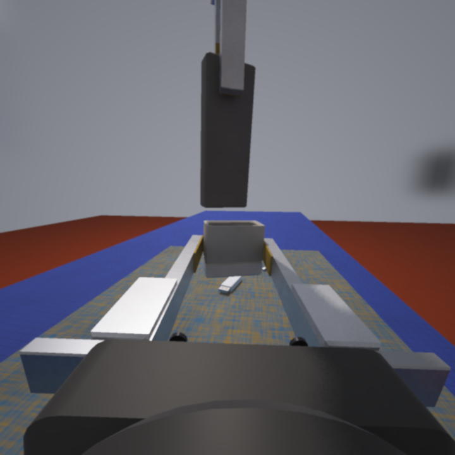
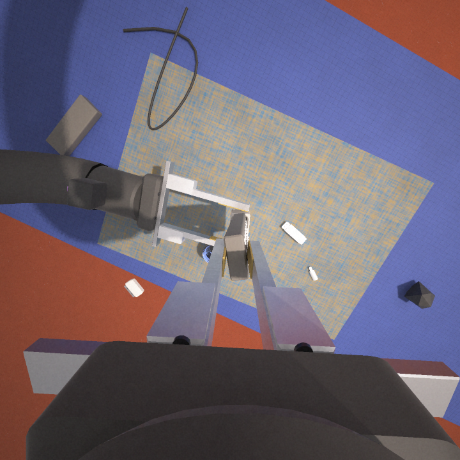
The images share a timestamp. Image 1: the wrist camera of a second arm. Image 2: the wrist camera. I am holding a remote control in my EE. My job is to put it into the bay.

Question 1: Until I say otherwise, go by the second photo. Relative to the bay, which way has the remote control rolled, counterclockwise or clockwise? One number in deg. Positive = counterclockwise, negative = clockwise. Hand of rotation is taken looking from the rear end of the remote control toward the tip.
12

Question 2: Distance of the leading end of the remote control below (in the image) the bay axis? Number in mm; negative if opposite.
-8.1

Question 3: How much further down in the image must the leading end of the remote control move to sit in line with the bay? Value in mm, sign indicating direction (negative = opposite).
8.1

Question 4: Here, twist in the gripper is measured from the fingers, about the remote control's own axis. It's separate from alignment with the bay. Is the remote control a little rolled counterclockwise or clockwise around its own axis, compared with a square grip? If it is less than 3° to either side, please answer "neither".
Counterclockwise

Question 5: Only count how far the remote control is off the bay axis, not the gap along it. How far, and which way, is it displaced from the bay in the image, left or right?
2.8 mm right

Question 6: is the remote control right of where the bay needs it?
yes
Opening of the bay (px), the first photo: (233, 222)
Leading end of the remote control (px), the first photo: (223, 206)
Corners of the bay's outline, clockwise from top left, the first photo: (207, 221), (253, 221), (260, 224), (209, 225)
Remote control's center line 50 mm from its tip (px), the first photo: (226, 142)
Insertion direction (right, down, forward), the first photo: [-0.03, 0.98, 0.21]
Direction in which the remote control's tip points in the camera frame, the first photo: [-0.04, 0.97, 0.24]
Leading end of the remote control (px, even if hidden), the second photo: (241, 227)
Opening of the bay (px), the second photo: (239, 231)
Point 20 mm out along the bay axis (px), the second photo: (238, 235)
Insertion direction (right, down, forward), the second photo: [0.05, -0.26, 0.97]
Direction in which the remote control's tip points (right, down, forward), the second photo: [0.08, -0.26, 0.96]
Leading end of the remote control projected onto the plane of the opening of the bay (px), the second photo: (241, 225)
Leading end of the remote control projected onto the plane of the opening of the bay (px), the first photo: (223, 222)
